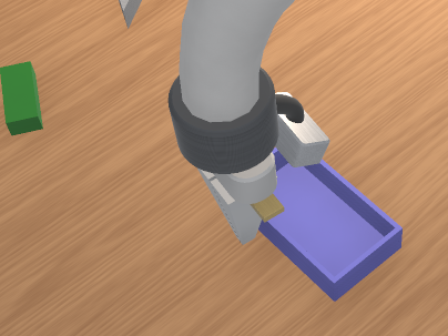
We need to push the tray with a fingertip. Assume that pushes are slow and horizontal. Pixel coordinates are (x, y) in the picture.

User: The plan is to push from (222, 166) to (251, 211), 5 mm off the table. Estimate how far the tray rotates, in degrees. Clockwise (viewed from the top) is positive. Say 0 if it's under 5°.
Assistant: -12
